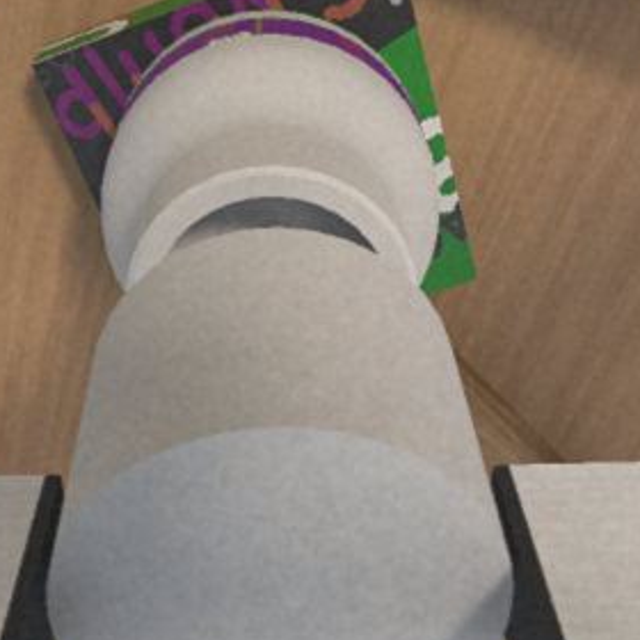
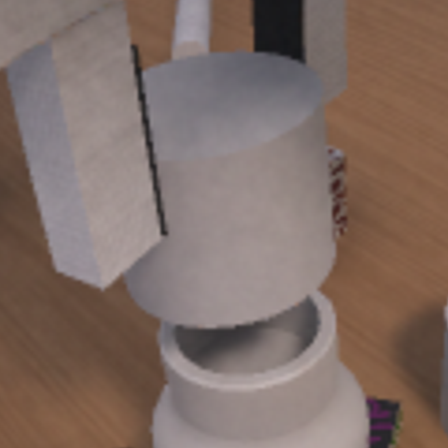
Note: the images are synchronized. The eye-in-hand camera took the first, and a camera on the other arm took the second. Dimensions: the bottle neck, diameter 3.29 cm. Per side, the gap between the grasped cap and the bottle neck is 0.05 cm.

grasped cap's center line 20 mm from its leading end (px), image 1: (277,524)
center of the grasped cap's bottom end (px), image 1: (274,396)
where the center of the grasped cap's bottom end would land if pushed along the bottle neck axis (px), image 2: (237,320)
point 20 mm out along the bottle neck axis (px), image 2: (236,235)
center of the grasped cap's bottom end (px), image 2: (229,259)
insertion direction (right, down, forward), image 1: [-0.02, -0.63, 0.78]
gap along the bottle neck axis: 14.1 mm
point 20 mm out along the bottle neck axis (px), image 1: (274,410)
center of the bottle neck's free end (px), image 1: (272,314)
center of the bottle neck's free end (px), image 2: (246,323)
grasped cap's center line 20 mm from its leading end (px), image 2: (213,160)

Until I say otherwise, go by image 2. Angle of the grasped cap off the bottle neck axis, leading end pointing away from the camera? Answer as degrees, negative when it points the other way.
-1.3
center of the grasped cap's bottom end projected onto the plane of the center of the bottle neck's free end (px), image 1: (272,330)

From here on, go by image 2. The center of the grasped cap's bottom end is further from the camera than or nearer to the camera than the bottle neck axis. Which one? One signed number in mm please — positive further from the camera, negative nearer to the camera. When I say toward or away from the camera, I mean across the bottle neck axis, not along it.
1.3

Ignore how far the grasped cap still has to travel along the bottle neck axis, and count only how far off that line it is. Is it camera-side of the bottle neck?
No.
